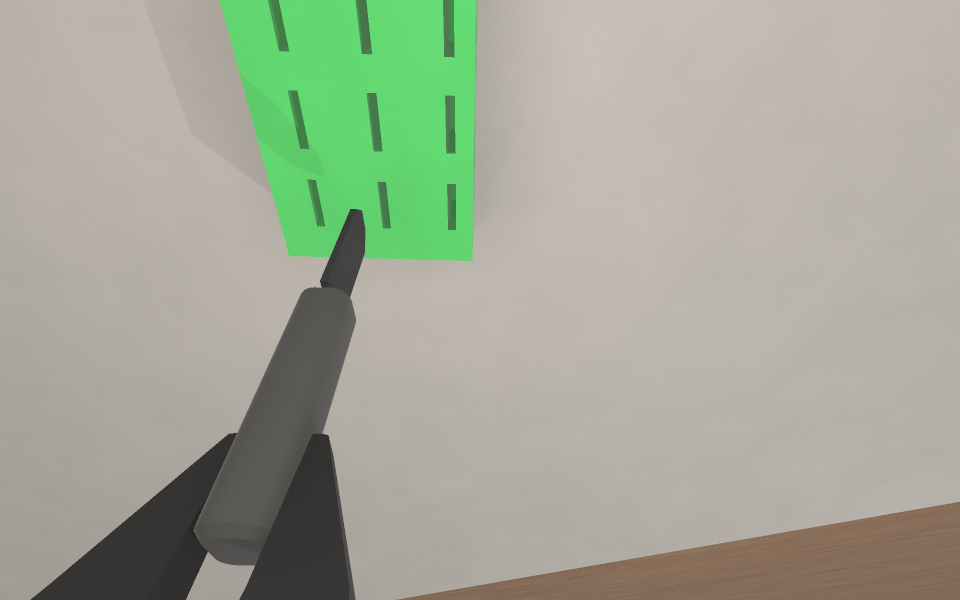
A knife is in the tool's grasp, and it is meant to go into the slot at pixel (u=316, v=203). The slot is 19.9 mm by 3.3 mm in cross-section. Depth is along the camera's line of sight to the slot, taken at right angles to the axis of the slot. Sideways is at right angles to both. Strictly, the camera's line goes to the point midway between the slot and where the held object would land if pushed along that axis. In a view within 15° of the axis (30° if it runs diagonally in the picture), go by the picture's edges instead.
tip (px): [362, 219]
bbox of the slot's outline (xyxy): [306, 179, 325, 226]
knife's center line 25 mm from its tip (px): [347, 259]
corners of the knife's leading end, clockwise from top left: [359, 210], [362, 210], [365, 229], [362, 229]
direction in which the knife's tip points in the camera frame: [0.00, -0.68, 0.74]
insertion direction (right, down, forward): [0.00, -0.62, 0.78]
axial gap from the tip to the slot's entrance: 12 mm
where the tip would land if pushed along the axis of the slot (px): [368, 206]
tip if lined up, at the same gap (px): [307, 217]
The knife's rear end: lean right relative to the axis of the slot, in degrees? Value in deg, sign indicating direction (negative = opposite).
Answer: 2
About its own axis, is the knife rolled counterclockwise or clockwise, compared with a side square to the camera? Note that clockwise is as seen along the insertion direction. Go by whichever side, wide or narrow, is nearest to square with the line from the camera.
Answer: counterclockwise
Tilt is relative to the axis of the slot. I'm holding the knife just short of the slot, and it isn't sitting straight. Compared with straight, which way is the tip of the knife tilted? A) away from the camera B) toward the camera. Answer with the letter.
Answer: B
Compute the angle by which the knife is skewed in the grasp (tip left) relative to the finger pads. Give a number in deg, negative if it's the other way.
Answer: 0
